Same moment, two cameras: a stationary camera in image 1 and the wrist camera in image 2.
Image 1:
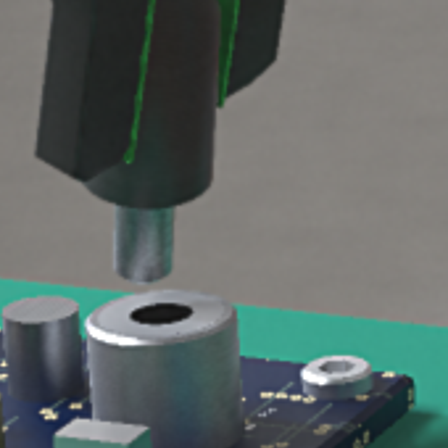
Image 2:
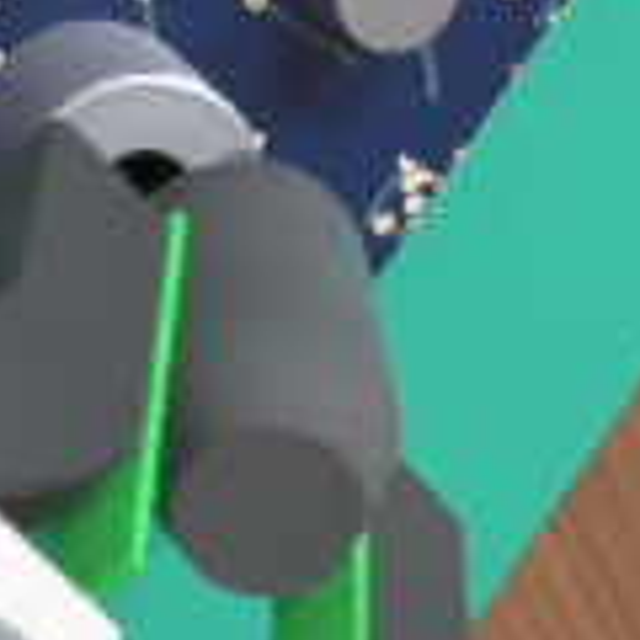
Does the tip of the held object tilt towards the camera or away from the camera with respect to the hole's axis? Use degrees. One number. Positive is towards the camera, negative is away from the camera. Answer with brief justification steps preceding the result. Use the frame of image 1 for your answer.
If it were straight, the held object would be seen about 71° from end-on
It's seen about 56° from end-on
Its rear end leans 71 - 56 = 15° towards the camera, so its tip points away from the camera
Answer: -15
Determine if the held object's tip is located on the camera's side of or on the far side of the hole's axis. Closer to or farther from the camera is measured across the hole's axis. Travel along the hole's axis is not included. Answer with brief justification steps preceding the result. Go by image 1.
Image 1: tip at (142, 273), hole at (161, 314)
Image 2: tip at (233, 191), hole at (142, 200)
Let g be the gap along the axis, d the offset away from image 1's camera, and s the offset to the right in image 1
s ≈ -1.5 mm
In image 1 it looks 4.0 mm out along the axis: 0.94 g + 0.34 d = 4.0
In image 2 it looks 4.0 mm across the axis (right is positive): 0.72 d - 0.7 s = 4.0
Solving: g = 2.8 mm, d = 4.1 mm
Answer: far side
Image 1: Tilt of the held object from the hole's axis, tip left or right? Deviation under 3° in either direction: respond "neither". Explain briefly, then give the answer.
Tip at (142, 273)
20 mm back along its center line: (149, 89)
If it were straight, that would be at (127, 68)
The difference has a component of 19.9 px right
At about 11.13 px/mm, that's 19.9 / 11.13 = 1.8 mm
Its rear end leans asin(1.8 / 20) = 5° that way, so its tip points left
Answer: left
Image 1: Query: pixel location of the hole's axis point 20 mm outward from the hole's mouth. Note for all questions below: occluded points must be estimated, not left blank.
(146, 108)
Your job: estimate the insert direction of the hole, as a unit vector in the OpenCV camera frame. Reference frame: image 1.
[0.01, 0.95, 0.31]
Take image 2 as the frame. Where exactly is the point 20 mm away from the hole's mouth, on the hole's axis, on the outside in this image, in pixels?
(255, 330)
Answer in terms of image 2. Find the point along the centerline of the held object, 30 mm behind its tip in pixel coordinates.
(262, 452)
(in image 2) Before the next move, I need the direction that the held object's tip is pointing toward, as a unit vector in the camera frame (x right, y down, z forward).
[-0.07, -0.38, 0.92]
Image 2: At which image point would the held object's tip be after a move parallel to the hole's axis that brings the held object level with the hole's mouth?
(218, 176)
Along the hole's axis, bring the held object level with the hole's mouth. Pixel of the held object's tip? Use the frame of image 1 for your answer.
(144, 300)
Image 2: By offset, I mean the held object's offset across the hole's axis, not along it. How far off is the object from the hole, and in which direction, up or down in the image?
0.9 mm up
